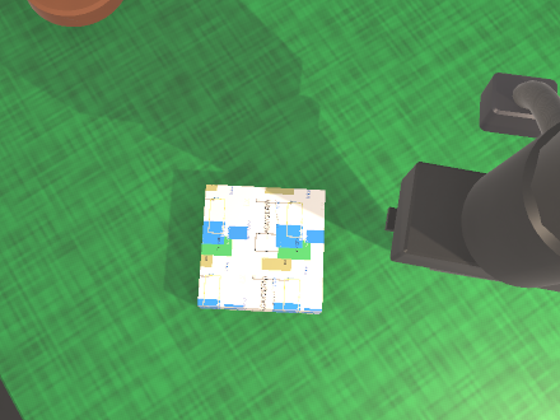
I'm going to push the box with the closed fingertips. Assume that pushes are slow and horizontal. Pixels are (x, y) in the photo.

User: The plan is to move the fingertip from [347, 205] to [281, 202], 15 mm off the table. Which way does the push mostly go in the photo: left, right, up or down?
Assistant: left

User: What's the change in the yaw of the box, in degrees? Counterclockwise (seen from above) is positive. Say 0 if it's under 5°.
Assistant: 23
